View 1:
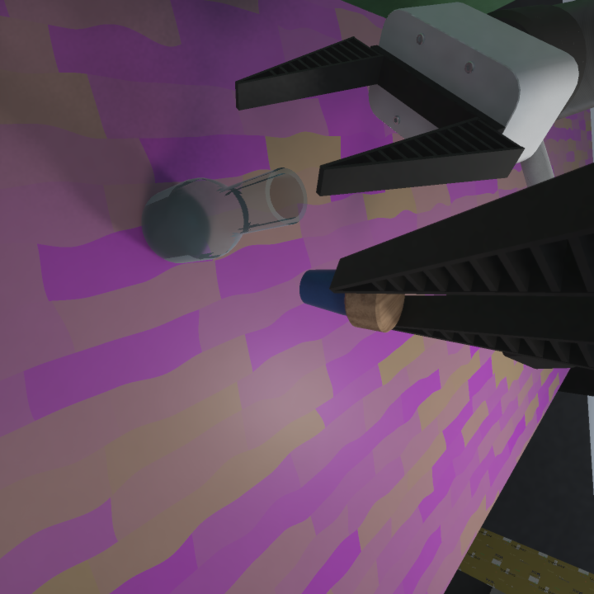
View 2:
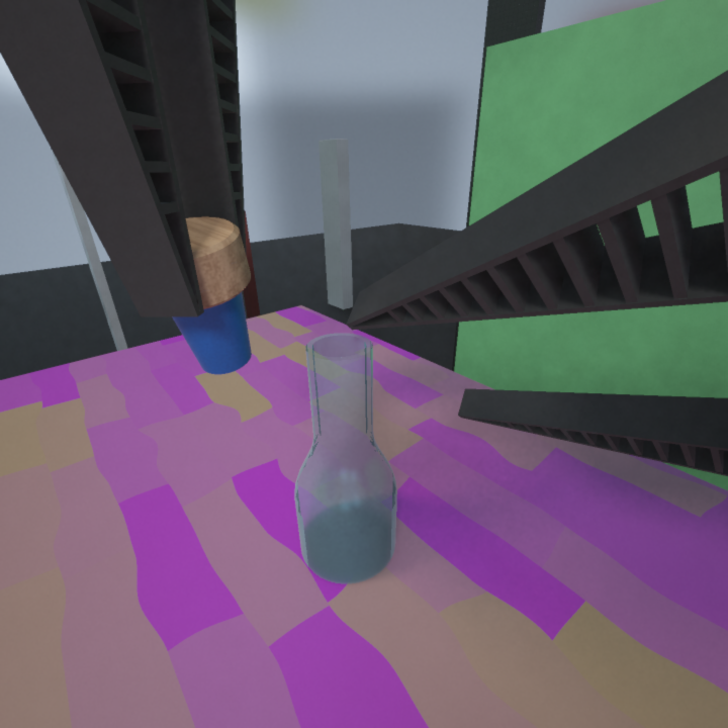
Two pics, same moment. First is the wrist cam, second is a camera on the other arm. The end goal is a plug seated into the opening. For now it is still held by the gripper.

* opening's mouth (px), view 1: (287, 196)
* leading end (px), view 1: (309, 286)
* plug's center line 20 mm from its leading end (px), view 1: (353, 293)
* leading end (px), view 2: (226, 358)
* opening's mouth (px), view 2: (339, 345)
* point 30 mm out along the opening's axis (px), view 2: (335, 256)
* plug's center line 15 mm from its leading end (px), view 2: (210, 313)
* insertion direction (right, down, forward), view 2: [0.01, 0.89, 0.45]
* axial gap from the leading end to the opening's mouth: 6.0 mm
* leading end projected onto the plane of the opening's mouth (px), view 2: (230, 376)
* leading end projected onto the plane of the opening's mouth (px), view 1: (299, 287)
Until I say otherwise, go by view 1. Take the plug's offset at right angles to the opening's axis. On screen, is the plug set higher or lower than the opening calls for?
lower
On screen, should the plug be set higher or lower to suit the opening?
higher
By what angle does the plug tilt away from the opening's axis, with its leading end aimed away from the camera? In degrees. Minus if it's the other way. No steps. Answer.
-9
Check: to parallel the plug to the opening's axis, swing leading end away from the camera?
yes
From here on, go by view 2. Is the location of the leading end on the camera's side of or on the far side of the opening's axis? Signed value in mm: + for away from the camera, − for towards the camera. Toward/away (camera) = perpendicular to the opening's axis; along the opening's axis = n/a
-14.2
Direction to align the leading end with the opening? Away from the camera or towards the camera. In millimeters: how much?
away, 14.2 mm
